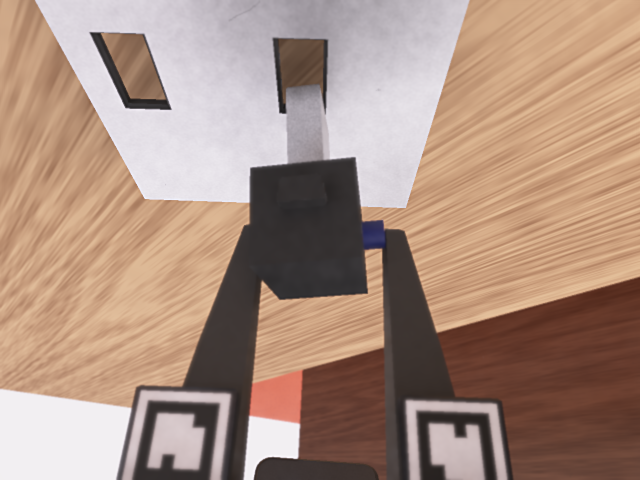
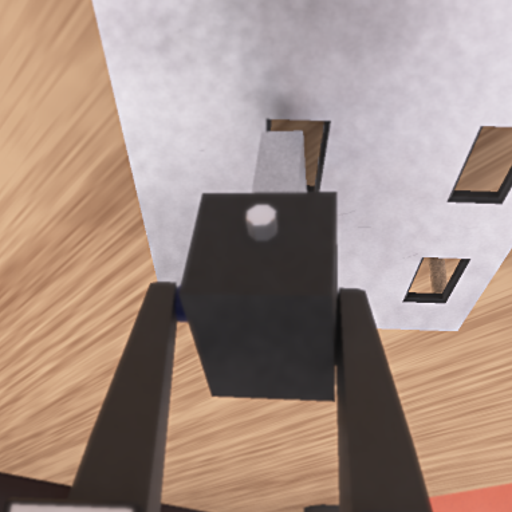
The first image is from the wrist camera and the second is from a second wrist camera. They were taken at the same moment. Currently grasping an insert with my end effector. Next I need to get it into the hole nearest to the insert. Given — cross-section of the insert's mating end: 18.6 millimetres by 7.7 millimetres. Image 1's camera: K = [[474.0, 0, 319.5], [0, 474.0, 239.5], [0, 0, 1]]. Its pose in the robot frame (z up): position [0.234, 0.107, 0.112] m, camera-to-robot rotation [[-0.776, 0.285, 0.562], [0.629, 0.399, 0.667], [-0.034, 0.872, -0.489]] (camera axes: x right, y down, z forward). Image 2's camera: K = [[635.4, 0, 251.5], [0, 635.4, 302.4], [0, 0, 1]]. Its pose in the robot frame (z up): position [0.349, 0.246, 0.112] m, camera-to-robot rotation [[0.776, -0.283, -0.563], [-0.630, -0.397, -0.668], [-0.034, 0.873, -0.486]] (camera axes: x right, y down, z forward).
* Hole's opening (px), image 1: [301, 79]
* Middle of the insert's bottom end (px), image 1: [308, 108]
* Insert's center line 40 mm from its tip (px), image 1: [315, 266]
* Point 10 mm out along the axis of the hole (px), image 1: [299, 110]
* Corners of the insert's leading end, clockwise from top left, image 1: [287, 87], [318, 83], [327, 127], [299, 130]
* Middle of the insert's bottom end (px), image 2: [286, 168]
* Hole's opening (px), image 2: [294, 161]
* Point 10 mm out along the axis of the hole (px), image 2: [294, 200]
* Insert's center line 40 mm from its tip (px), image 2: [266, 335]
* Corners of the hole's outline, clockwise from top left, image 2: [271, 122], [325, 124], [314, 195], [267, 193]
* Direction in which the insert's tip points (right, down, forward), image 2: [0.11, -0.78, 0.61]
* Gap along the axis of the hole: 5.5 mm
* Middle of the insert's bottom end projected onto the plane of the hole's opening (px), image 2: [286, 147]
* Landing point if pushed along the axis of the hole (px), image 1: [309, 92]
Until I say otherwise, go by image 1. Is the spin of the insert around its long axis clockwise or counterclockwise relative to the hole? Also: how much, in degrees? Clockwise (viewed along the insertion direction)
Counterclockwise, 8 deg
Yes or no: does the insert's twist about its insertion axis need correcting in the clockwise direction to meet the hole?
Yes
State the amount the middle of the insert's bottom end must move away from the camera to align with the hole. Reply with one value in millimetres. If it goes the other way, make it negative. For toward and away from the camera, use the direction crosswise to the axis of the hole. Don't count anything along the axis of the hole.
-3.9
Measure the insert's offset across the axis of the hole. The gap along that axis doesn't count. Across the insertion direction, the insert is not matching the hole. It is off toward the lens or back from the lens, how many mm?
Back from the lens, 3.9 mm.
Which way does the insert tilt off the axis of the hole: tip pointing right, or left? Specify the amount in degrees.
Left, 5 deg
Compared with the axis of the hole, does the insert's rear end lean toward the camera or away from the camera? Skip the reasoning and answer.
Away
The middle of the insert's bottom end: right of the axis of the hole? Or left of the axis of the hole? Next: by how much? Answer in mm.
Right, 2.2 mm
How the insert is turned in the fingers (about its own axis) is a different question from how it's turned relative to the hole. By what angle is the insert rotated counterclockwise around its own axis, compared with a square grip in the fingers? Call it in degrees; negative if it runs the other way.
7
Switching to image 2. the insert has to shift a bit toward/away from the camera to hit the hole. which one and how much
away, 4.1 mm
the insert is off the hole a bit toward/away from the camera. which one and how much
toward, 4.1 mm
